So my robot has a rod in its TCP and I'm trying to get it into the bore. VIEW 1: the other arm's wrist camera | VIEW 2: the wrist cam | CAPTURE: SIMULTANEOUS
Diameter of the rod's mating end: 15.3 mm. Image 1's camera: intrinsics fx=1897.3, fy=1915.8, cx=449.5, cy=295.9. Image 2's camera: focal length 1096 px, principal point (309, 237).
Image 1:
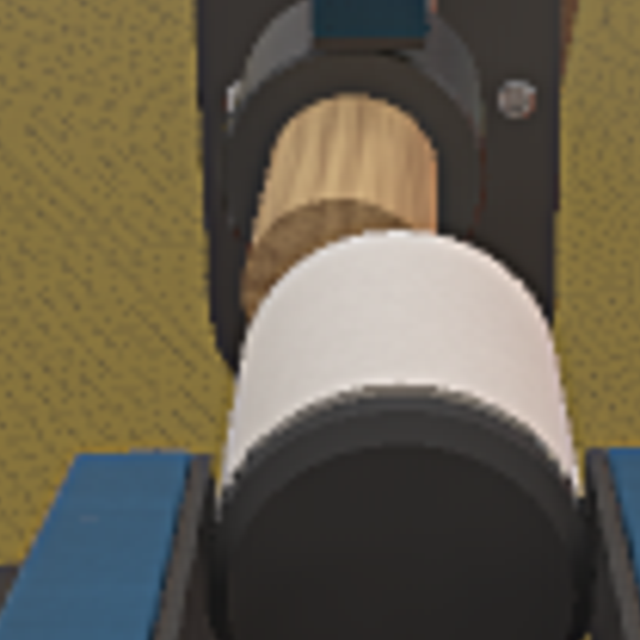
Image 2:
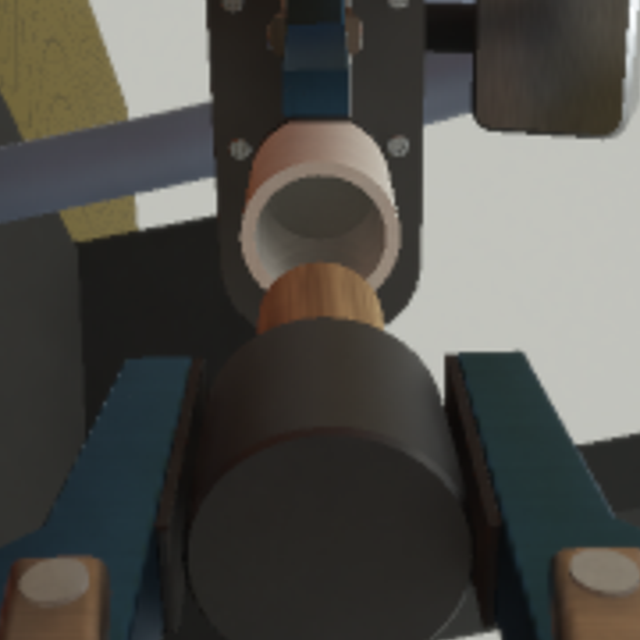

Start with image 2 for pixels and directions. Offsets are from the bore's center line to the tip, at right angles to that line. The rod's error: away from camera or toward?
Away from the camera.
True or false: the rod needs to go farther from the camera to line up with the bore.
False
